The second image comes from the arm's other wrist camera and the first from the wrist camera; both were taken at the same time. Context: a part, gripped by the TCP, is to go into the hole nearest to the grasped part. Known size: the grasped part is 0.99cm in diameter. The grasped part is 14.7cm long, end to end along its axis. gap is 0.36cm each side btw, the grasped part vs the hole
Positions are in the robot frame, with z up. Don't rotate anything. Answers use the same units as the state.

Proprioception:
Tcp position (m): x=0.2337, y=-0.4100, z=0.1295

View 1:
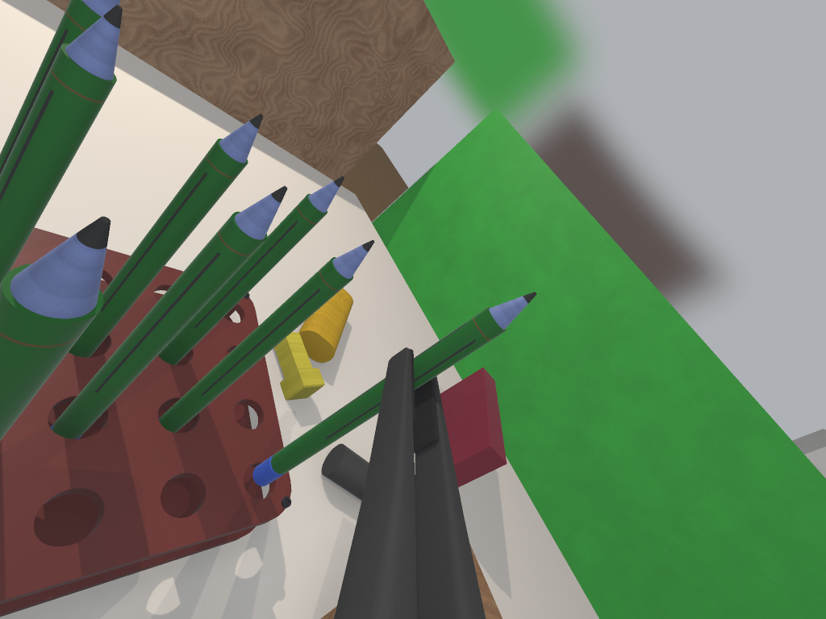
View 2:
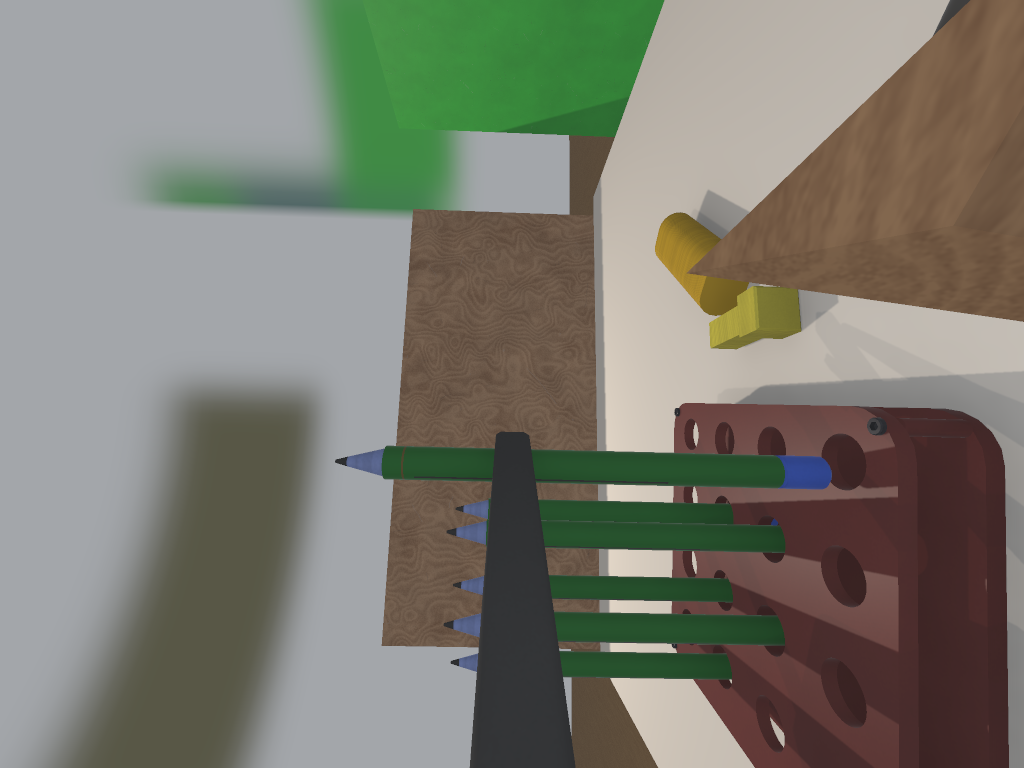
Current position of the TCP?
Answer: x=0.2337, y=-0.4100, z=0.1295

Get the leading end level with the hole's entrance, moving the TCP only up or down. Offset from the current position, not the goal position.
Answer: x=0.0000, y=0.0000, z=-0.0063

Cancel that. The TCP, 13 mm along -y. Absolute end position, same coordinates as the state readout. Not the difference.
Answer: x=0.2337, y=-0.4230, z=0.1295
